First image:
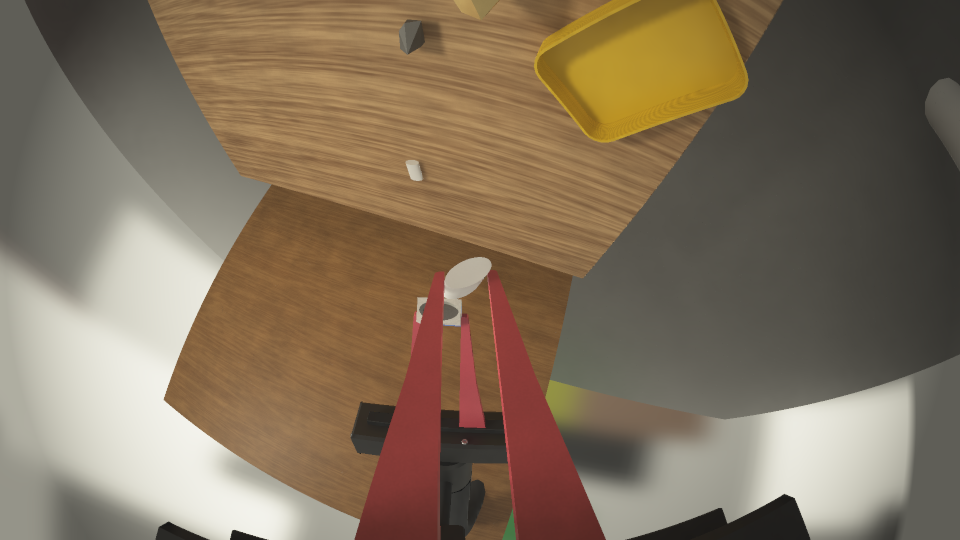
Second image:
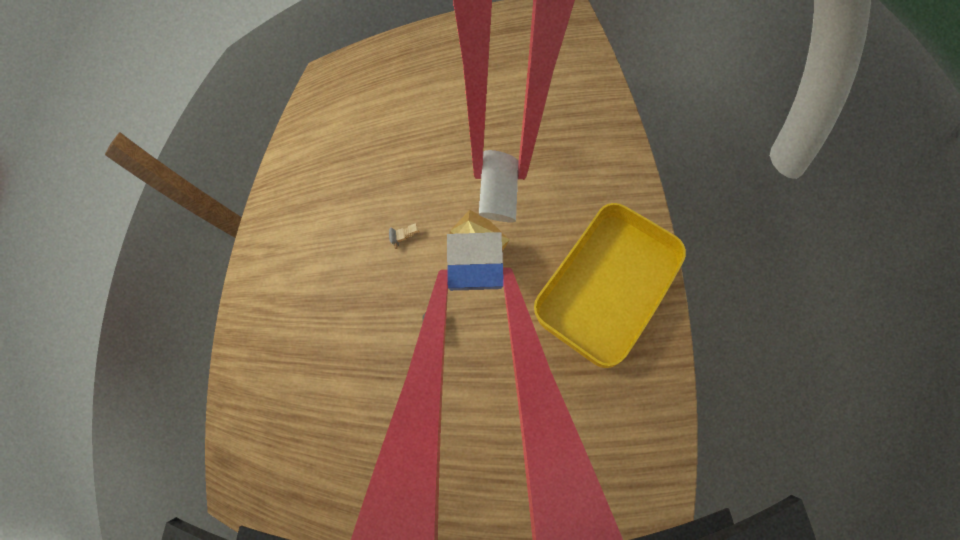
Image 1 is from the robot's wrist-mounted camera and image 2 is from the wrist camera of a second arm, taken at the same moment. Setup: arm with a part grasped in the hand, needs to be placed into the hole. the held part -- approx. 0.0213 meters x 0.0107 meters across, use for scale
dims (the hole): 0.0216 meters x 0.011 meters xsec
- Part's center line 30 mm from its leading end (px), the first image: (467, 274)
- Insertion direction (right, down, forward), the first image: [-0.03, 0.22, 0.97]
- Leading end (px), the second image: (497, 217)
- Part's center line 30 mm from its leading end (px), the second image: (500, 164)
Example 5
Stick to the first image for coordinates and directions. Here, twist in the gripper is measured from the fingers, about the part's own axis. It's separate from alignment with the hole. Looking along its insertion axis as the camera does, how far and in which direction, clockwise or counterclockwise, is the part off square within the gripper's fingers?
It's 25° counterclockwise off square in the fingers.
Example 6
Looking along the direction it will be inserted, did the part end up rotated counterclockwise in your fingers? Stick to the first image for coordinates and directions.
Yes
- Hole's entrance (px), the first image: (438, 310)
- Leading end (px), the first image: (461, 286)
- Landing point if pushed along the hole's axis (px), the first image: (462, 290)
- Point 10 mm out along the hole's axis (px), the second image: (473, 216)
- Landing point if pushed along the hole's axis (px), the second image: (498, 241)
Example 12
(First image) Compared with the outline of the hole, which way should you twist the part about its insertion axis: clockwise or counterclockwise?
Twist it clockwise.
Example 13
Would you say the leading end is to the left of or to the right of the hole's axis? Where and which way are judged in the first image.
Right
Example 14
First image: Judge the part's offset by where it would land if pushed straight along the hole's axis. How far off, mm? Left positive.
-13 mm
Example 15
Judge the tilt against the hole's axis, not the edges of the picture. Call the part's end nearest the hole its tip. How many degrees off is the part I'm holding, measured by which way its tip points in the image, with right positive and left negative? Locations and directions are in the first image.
-6°
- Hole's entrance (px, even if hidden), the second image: (474, 236)
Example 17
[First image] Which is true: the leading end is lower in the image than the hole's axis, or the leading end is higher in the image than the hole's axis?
Higher
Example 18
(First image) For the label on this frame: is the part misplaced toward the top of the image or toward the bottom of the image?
Top
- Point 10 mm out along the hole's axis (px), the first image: (437, 308)
